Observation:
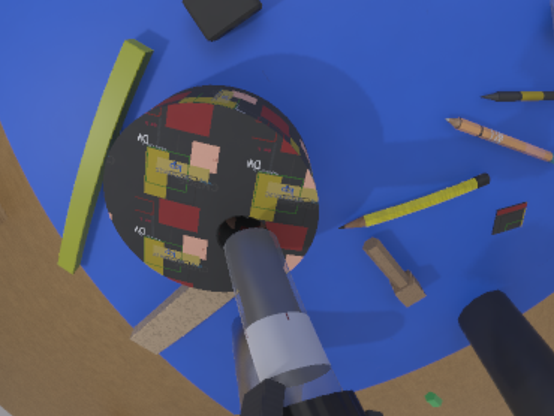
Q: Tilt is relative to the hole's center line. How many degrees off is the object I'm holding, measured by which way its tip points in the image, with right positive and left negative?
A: -17°
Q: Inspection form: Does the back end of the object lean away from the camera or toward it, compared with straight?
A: The back end leans 12° away from the camera.
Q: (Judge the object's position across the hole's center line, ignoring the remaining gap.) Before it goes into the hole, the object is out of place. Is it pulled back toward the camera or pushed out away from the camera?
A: Pulled back
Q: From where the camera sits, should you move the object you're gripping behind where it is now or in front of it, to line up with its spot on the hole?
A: Behind
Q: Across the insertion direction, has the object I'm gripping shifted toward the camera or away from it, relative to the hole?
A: It has shifted toward the camera.
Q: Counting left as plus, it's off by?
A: -3.7 mm
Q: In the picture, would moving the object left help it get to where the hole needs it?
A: Yes
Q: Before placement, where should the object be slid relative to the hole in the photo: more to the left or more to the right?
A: It should be slid more to the left.
